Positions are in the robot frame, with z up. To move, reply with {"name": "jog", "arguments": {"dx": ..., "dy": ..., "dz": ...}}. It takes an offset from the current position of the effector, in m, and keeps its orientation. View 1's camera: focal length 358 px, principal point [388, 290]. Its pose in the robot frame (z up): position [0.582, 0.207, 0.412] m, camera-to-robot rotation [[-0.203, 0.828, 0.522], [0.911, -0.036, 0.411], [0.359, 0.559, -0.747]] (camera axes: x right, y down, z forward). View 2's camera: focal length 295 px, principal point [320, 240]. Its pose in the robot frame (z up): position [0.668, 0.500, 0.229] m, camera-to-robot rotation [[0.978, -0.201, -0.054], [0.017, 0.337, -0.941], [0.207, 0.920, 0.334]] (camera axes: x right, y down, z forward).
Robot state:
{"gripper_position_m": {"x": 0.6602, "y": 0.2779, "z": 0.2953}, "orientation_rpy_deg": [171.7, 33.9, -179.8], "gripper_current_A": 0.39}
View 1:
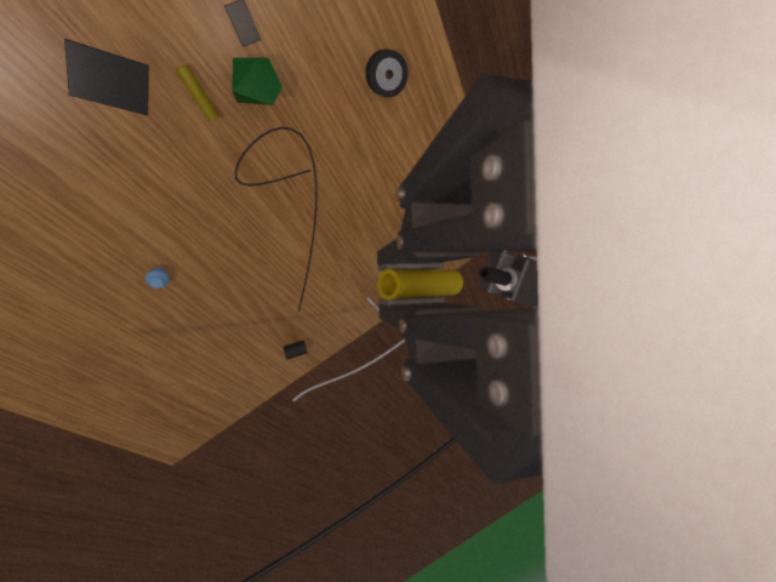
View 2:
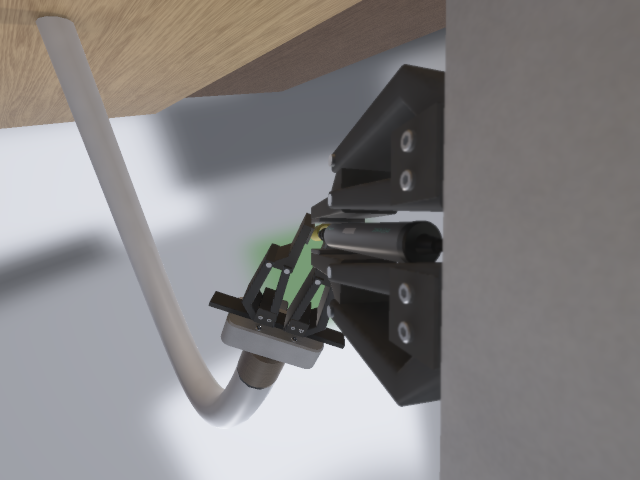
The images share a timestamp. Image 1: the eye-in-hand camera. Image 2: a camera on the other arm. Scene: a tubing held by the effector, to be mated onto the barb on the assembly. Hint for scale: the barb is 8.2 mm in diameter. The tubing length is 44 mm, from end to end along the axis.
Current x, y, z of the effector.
{"x": 0.6602, "y": 0.2779, "z": 0.2953}

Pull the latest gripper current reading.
0.39 A
